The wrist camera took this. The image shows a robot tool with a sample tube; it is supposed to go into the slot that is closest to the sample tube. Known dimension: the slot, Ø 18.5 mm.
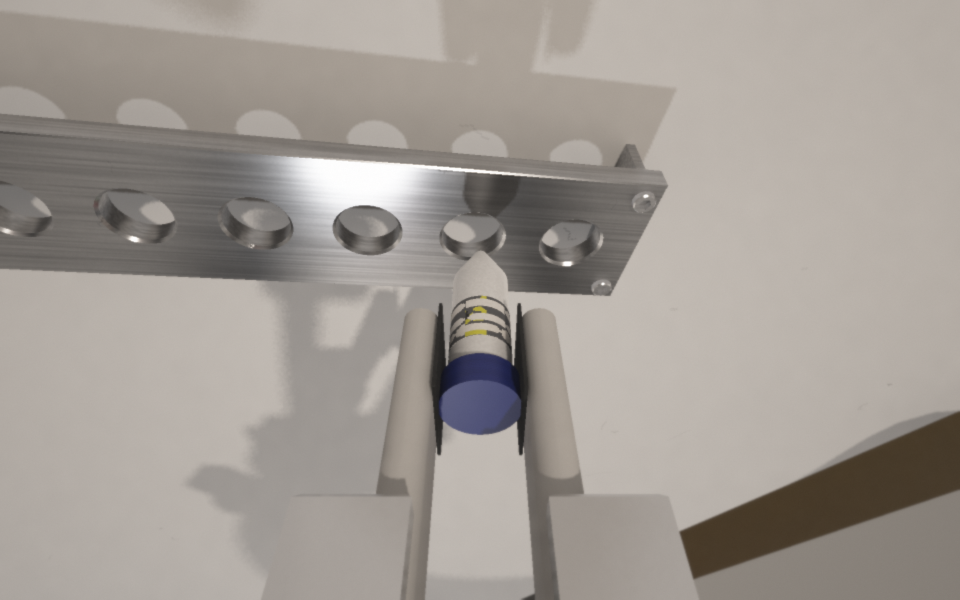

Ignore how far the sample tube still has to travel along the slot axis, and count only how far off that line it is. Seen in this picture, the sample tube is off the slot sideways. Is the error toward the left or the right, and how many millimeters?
Toward the right, 2 mm
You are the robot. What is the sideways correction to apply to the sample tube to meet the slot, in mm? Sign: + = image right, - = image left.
-2 mm
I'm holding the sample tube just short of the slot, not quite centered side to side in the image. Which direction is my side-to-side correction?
Leftward.
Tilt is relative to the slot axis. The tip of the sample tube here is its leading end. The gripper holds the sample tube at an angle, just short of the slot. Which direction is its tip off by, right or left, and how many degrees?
Right, 4 degrees
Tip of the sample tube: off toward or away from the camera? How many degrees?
Away, 12°
